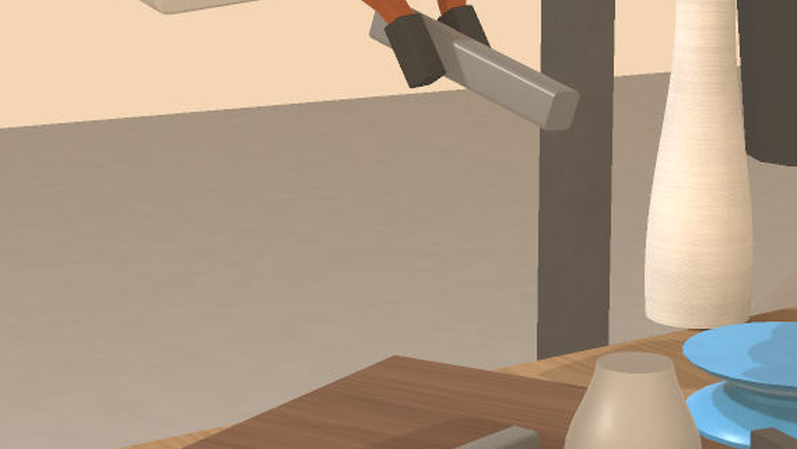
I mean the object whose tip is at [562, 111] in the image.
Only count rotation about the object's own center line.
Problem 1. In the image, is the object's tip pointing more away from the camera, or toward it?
toward
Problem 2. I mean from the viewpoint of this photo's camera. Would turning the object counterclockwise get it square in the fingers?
yes
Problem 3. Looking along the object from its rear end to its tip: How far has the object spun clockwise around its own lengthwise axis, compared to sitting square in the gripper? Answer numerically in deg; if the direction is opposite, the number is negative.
-8
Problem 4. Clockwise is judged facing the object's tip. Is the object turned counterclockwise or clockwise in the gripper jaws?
clockwise
